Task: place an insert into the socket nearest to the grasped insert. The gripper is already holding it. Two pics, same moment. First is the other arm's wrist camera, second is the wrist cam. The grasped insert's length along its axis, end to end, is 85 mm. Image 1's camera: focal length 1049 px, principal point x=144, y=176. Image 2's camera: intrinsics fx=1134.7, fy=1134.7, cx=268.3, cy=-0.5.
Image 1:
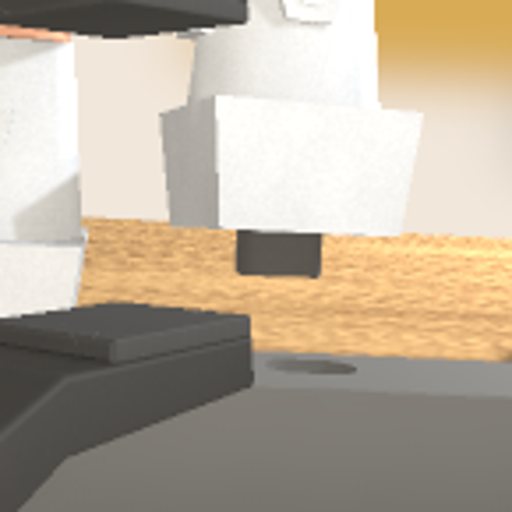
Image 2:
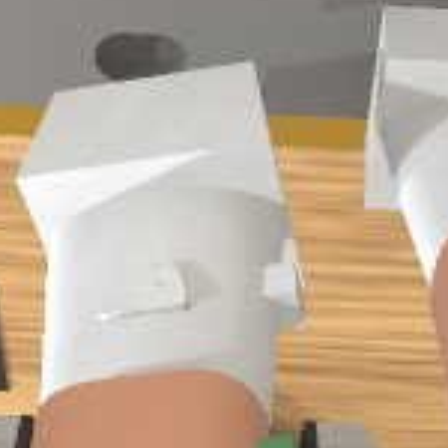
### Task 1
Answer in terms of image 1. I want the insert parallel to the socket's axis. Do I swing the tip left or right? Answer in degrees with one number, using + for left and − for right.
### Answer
1

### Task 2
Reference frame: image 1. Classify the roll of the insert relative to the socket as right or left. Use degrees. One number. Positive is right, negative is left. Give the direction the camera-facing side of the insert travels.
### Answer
15

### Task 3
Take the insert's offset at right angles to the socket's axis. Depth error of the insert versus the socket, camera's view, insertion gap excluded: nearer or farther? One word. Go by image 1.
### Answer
nearer

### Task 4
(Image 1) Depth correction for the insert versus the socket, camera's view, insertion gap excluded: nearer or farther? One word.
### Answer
farther

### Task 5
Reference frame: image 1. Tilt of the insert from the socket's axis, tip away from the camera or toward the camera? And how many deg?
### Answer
Toward, 6 deg

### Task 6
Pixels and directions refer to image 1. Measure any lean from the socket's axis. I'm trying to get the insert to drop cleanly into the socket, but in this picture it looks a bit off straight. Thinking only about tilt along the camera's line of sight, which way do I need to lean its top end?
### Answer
Toward the camera

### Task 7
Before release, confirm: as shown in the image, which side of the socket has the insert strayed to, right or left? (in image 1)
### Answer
Left

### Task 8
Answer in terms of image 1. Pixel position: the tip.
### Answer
x=277, y=275

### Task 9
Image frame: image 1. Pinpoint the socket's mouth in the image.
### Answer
x=309, y=366

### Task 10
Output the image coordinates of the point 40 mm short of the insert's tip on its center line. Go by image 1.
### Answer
x=286, y=55

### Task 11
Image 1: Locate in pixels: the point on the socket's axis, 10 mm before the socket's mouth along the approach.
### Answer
x=312, y=311

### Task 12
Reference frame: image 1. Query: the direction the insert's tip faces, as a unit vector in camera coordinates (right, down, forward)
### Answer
[-0.05, 1.00, -0.05]

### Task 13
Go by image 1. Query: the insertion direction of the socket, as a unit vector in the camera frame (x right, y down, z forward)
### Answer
[-0.05, 1.00, 0.05]

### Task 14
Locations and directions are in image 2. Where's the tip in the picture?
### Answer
x=174, y=108

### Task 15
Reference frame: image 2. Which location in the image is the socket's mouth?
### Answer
x=140, y=58

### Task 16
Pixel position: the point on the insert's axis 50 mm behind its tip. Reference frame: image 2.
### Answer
x=159, y=345

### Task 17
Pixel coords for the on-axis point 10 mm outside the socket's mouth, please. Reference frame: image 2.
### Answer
x=137, y=88

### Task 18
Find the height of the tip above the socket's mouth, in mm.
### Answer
16.3 mm

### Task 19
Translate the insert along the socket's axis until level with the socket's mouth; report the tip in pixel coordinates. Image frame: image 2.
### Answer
x=177, y=58

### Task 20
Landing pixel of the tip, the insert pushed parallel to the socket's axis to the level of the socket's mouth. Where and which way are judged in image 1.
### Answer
x=272, y=365

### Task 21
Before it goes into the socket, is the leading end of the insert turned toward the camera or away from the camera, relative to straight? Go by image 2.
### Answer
toward

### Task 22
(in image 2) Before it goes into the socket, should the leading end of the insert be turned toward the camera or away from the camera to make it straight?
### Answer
away
